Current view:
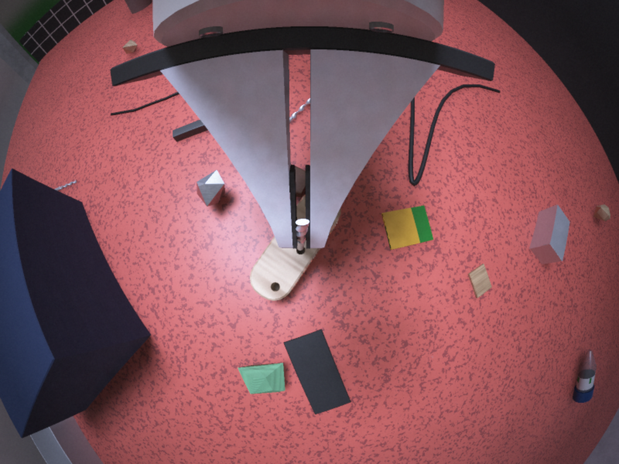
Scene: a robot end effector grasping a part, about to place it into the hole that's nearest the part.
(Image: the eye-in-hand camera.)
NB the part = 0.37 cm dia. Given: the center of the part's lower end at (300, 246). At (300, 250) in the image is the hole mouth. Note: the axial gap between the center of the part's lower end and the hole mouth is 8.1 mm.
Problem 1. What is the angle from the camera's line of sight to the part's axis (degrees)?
7°

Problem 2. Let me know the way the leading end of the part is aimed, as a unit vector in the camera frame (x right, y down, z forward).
[-0.05, 0.18, 0.98]

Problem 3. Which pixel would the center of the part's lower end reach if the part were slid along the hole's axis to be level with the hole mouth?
(300, 249)

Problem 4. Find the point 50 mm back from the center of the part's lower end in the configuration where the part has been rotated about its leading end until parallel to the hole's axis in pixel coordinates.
(295, 223)

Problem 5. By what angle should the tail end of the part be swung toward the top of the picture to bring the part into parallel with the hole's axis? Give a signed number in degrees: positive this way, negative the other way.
1

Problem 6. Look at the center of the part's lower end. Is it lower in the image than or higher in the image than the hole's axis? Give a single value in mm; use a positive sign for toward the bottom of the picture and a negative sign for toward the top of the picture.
-0.6

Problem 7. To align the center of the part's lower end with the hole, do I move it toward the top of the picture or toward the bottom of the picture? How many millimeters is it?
down, 0.6 mm

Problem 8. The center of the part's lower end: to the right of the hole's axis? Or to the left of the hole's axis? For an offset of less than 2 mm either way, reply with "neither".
neither

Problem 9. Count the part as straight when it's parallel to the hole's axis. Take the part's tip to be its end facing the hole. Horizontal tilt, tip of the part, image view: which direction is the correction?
Right

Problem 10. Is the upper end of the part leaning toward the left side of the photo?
No
